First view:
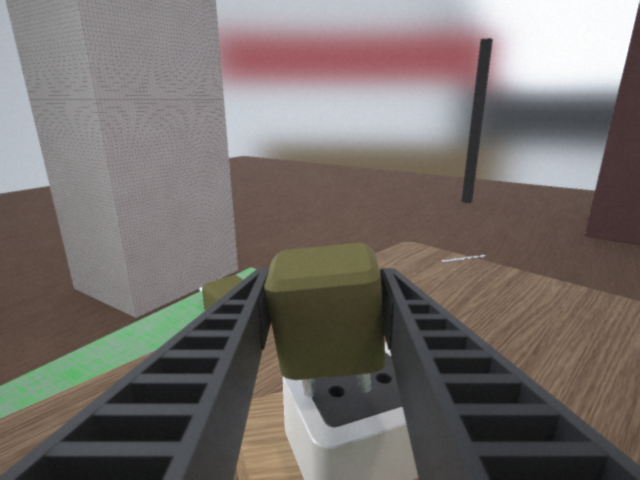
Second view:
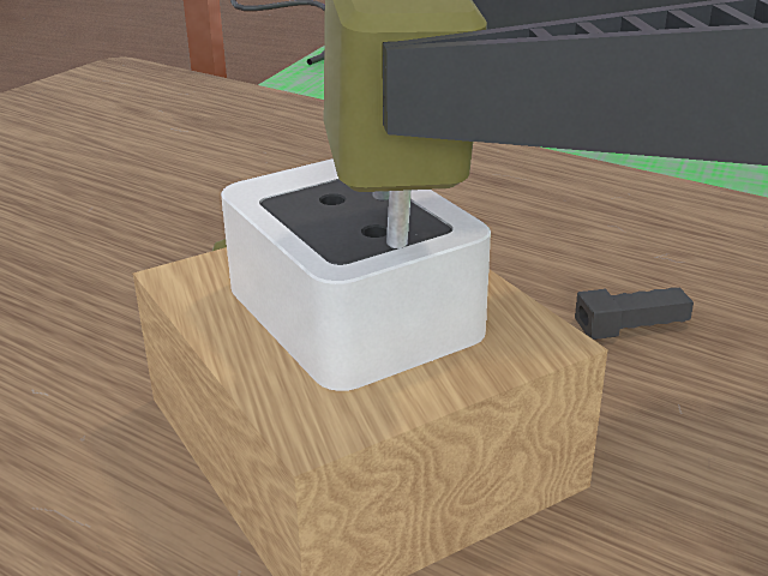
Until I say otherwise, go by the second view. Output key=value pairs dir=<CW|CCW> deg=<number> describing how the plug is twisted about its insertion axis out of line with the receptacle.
dir=CW deg=22

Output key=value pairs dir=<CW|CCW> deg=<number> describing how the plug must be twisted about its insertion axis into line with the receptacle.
dir=CCW deg=22

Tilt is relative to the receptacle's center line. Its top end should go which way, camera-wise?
Away from the camera.

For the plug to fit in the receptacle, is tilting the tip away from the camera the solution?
No

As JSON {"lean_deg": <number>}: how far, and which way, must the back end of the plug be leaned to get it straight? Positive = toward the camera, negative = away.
{"lean_deg": -6}

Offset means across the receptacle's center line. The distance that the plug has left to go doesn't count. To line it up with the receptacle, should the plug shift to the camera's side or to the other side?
the other side

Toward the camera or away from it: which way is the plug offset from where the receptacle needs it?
Toward

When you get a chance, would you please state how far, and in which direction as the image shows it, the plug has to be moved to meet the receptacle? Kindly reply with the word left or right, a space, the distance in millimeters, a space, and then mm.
left 7.8 mm

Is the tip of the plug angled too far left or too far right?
Too far left

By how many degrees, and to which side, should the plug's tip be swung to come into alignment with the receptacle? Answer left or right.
3 degrees, right

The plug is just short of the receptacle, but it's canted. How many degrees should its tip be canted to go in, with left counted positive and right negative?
-3°
